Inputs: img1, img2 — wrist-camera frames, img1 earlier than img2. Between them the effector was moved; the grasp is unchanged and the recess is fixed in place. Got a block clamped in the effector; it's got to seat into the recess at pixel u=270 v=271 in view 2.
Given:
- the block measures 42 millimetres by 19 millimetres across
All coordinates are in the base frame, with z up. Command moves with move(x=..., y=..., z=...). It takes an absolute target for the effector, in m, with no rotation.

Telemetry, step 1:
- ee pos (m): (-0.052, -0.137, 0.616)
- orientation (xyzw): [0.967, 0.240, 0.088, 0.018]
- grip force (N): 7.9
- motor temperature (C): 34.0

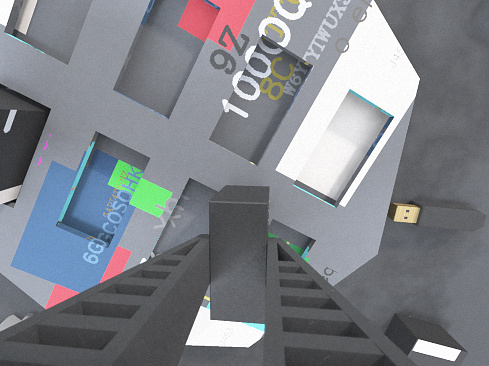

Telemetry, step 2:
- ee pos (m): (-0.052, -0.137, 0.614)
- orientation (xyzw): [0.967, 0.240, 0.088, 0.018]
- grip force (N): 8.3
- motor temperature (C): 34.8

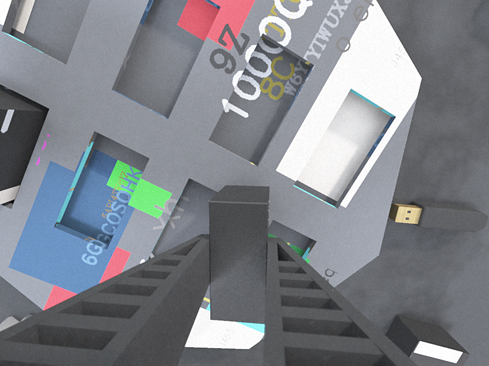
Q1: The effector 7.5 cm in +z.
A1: move(x=-0.052, y=-0.137, z=0.689)
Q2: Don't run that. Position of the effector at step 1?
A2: (-0.052, -0.137, 0.616)
